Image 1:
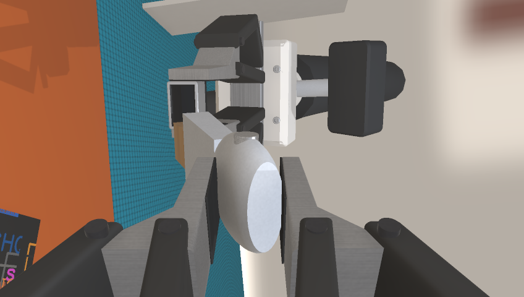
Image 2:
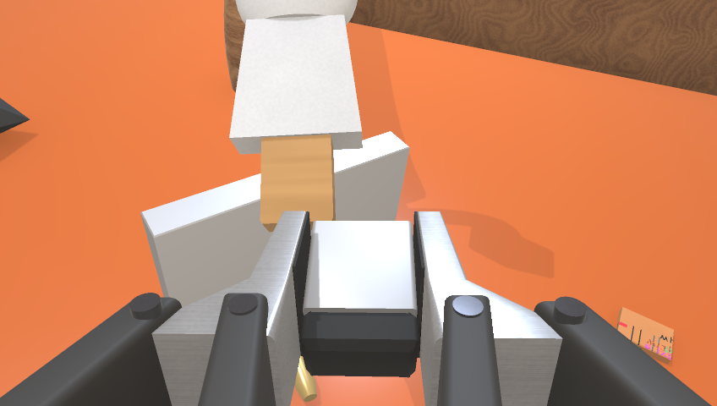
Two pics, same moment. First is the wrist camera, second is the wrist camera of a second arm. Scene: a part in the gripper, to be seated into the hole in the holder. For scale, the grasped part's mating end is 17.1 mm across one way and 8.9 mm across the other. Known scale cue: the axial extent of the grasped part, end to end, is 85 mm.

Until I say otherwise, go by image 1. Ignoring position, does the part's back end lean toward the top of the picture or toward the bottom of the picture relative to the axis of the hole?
Down
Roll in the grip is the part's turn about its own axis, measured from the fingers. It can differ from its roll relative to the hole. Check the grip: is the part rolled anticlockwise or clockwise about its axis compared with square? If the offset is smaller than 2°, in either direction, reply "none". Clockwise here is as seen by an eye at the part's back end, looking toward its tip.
none
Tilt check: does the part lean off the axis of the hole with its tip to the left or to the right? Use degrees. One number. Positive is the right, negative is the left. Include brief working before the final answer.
Tip at (183, 139)
50 mm back along its center line: (220, 170)
If it were straight, that would be at (152, 167)
The difference has a component of 64.4 px to the right
At about 2.91 px/mm, that's 64.4 / 2.91 = 22.1 mm
Its back end leans asin(22.1 / 50) = 26° that way, so its tip points to the left
So: -26
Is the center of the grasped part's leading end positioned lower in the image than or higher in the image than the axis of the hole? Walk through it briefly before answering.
Tip at (183, 139), hole at (183, 105)
Gap along the axis ≈ 3.7 mm
Pushed straight in, it lands at (184, 138)
Its miss has a component of 32.3 px toward the bottom of the picture
Scale that way ≈ 2.09 px/mm
Offset = 32.3 / 2.09 = 15.5 mm
So: Lower
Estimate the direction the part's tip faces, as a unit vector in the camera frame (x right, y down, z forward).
[-0.45, -0.24, 0.86]
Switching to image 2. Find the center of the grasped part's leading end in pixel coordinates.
(299, 226)
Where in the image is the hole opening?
(362, 239)
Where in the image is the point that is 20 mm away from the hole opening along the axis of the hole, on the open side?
(364, 179)
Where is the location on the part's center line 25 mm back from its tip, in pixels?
(298, 131)
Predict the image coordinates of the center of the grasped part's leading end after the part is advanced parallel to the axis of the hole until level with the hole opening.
(297, 238)
